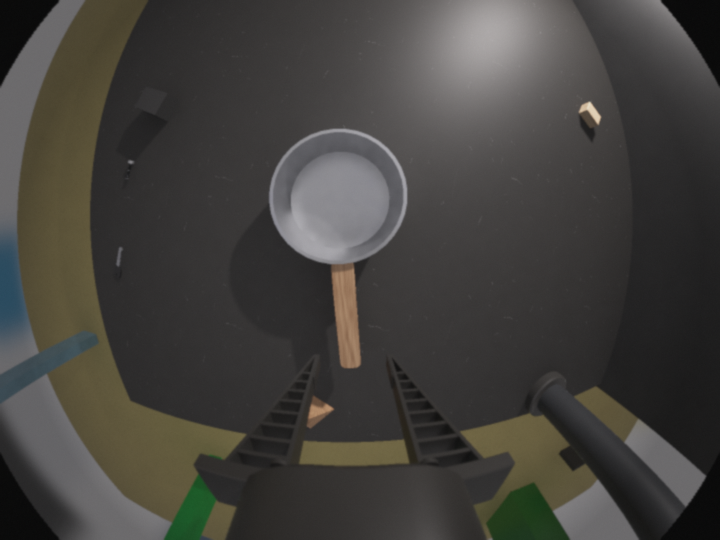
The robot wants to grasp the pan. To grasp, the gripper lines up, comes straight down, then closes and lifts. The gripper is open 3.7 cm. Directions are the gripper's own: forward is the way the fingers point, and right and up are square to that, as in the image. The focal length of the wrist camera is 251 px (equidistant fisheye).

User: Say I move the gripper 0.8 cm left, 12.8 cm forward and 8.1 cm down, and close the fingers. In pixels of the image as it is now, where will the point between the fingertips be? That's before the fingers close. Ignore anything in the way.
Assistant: (346, 365)

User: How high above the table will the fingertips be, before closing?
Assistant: 3.3 cm

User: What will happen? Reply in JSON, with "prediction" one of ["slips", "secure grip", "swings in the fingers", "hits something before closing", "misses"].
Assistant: {"prediction": "slips"}

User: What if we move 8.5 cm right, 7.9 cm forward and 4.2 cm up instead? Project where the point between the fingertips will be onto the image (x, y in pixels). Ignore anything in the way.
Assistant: (452, 265)

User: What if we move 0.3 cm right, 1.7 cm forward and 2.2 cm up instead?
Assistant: (358, 313)

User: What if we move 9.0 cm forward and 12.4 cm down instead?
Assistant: (353, 414)

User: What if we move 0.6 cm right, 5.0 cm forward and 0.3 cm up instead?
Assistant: (360, 323)

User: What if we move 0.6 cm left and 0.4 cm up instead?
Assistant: (342, 354)

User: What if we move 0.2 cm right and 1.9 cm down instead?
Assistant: (356, 387)

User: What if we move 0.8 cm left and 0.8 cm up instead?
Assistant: (338, 349)

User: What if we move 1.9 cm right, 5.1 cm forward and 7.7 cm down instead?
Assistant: (375, 405)
